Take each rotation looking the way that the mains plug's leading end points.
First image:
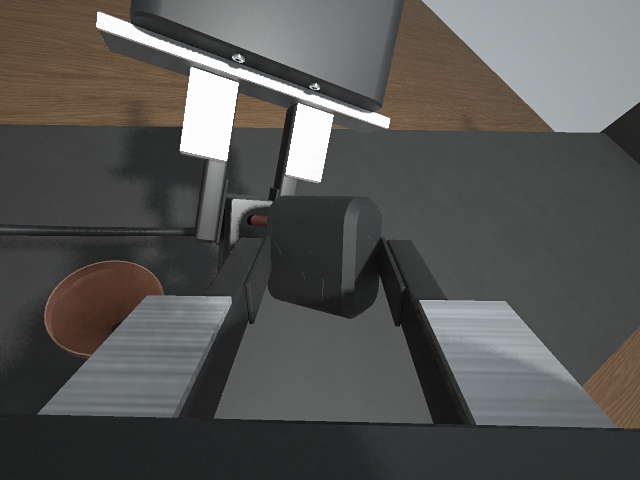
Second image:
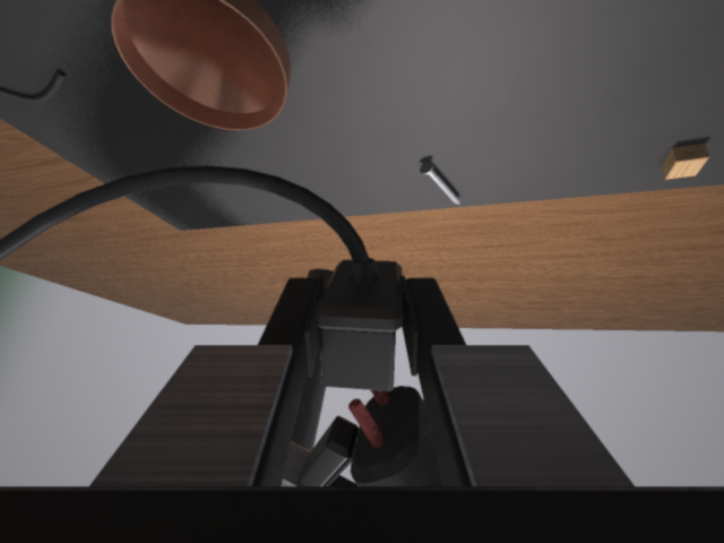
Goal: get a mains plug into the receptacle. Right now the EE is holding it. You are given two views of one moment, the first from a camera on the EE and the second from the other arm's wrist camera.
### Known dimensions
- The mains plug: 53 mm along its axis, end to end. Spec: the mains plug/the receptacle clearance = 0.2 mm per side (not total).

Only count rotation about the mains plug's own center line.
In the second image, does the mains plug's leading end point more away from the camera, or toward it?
toward
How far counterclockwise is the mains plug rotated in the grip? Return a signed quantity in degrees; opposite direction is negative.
-1
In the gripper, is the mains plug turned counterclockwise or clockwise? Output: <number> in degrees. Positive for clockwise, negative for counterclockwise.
+1
